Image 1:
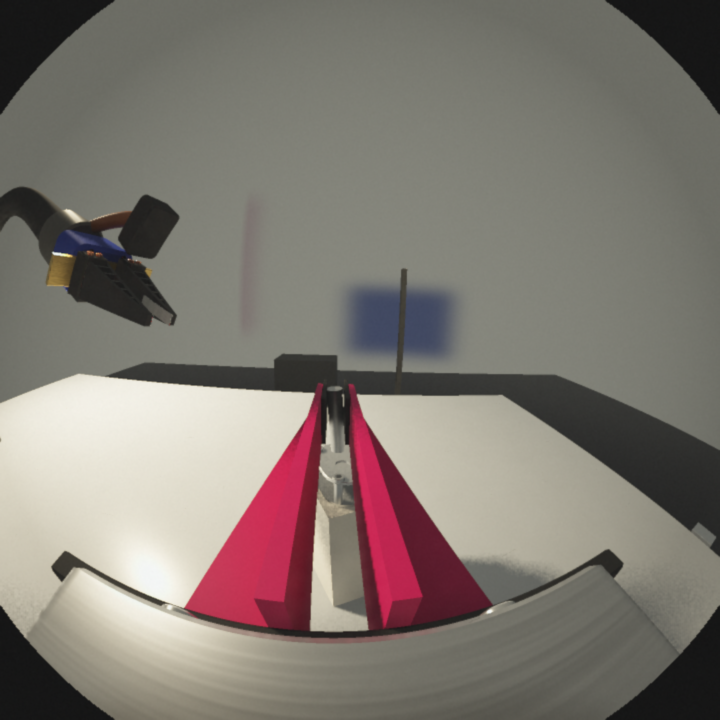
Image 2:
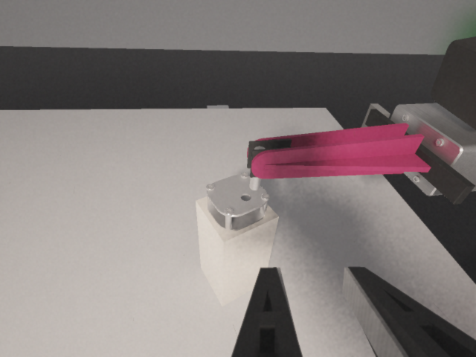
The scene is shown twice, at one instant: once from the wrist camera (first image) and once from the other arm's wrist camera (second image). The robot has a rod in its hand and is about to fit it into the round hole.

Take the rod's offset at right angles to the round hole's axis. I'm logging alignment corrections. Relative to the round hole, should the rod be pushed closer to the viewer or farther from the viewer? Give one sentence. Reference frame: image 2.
It should be pushed farther from the viewer.

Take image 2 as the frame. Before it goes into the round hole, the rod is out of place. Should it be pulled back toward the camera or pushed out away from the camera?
Pushed out

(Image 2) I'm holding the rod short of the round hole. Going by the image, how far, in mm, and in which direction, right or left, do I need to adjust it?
5.7 mm, left

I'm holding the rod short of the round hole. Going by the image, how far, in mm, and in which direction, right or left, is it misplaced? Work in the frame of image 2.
5.7 mm, right
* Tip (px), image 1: [338, 449]
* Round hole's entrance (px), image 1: [342, 463]
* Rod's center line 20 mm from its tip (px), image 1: [335, 414]
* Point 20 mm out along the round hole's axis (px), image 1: [342, 432]
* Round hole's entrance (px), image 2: [245, 197]
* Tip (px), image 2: [254, 186]
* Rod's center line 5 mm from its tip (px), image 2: [255, 181]
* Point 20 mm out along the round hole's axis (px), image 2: [247, 177]
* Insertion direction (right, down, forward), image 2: [-0.05, 0.76, 0.64]
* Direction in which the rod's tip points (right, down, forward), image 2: [-0.06, 0.72, 0.69]
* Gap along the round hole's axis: 12.6 mm
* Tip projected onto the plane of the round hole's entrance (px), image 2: [253, 198]
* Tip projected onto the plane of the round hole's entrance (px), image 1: [338, 469]
